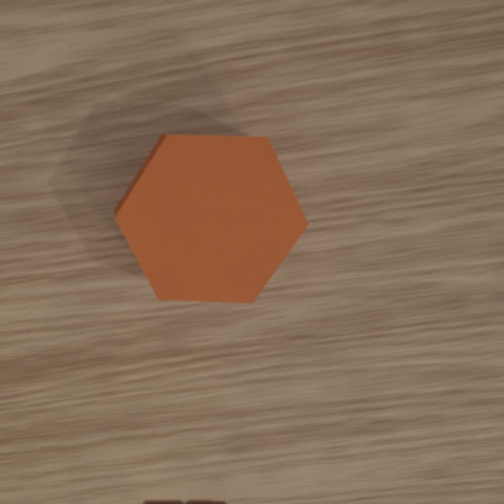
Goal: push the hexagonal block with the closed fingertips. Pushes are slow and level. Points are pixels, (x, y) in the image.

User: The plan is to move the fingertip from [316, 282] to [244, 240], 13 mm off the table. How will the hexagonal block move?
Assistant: It slides along with almost no turn.

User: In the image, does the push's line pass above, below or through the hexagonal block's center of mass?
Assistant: Through it

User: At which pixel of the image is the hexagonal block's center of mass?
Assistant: [205, 216]
